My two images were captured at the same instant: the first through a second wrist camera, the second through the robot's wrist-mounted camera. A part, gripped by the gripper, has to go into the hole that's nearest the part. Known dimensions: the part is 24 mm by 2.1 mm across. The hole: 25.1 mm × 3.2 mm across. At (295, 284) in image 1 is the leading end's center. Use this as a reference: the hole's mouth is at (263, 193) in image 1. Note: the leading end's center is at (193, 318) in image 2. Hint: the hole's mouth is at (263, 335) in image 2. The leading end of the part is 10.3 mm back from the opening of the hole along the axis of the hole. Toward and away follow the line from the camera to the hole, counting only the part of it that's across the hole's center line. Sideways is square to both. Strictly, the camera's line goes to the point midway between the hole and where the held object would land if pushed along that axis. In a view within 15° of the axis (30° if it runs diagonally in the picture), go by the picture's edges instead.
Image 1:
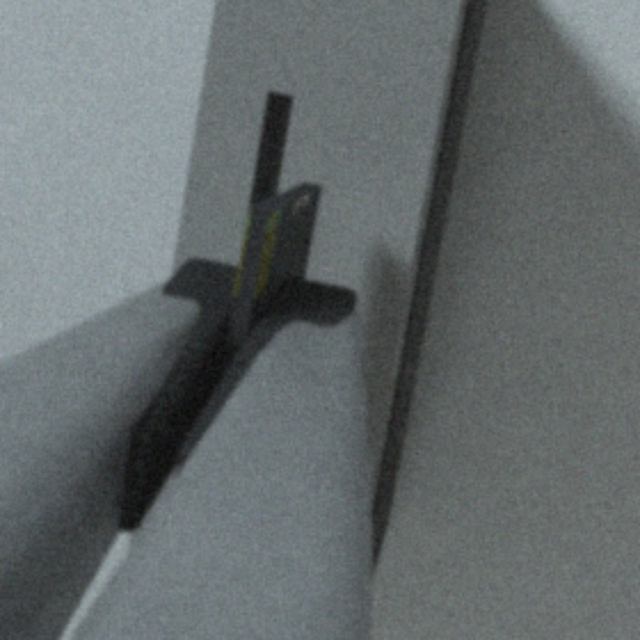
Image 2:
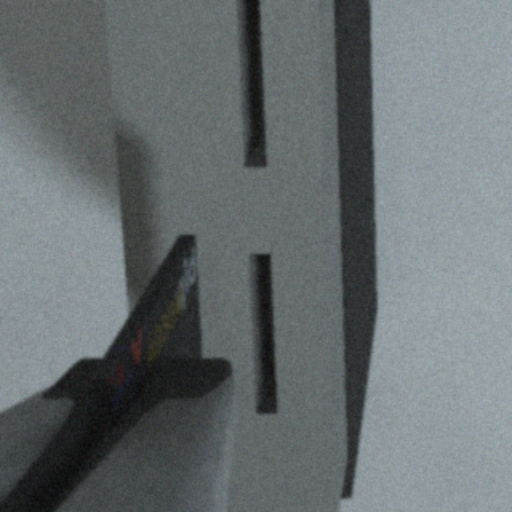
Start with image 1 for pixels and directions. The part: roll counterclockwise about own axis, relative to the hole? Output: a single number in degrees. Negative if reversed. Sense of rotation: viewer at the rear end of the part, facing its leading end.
-1
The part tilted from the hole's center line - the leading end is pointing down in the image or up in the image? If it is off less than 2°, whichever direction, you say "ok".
ok
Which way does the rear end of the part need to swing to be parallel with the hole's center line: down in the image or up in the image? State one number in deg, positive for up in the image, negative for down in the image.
-1
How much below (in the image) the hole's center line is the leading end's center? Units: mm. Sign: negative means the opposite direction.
+10
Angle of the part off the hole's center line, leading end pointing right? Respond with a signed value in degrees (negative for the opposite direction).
0
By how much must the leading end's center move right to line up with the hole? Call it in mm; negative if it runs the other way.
-5
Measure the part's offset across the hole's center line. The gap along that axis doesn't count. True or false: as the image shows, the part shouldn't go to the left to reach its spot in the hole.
False
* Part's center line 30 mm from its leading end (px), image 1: (242, 332)
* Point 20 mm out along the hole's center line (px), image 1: (228, 213)
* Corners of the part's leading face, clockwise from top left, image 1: (304, 181), (322, 185), (285, 384), (267, 381)
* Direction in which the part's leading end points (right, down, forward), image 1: [-0.04, -0.13, 0.99]
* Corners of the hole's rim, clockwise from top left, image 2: (248, 253), (270, 253), (277, 413), (256, 414)
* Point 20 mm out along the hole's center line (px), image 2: (233, 419)
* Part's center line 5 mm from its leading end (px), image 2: (182, 338)
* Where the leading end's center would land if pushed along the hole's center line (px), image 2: (211, 281)
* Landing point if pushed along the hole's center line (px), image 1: (308, 269)
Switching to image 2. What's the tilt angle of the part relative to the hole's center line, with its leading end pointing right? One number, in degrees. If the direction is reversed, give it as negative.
-1
